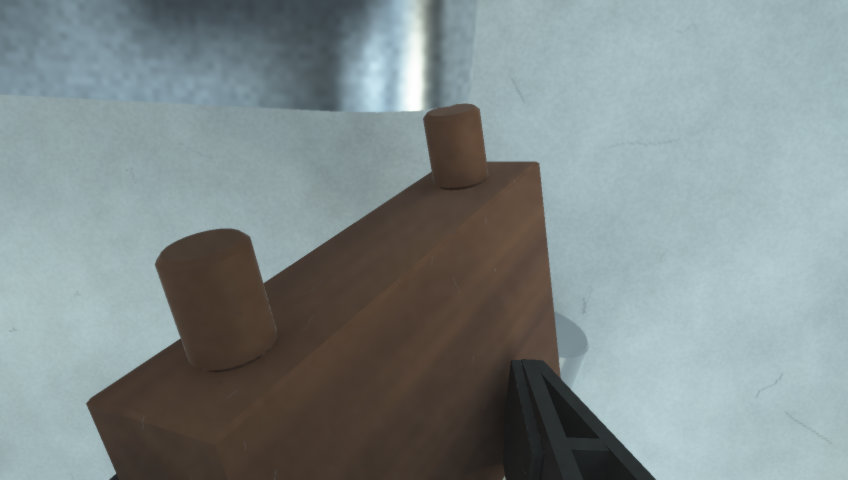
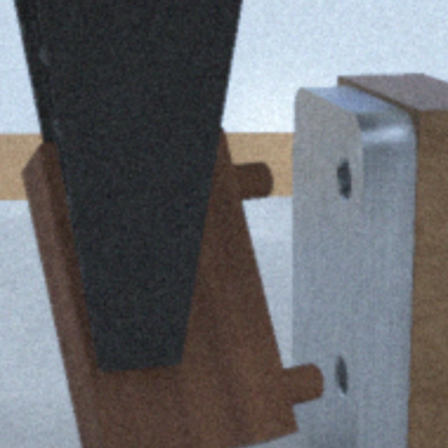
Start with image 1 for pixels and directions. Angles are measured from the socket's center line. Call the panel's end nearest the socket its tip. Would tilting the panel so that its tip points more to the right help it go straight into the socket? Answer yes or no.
yes
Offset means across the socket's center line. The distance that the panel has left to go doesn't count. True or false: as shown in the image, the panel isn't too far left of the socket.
True
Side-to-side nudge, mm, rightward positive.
-1.9 mm
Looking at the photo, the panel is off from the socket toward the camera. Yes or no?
Yes
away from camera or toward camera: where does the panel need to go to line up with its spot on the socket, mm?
away from camera, 2.2 mm
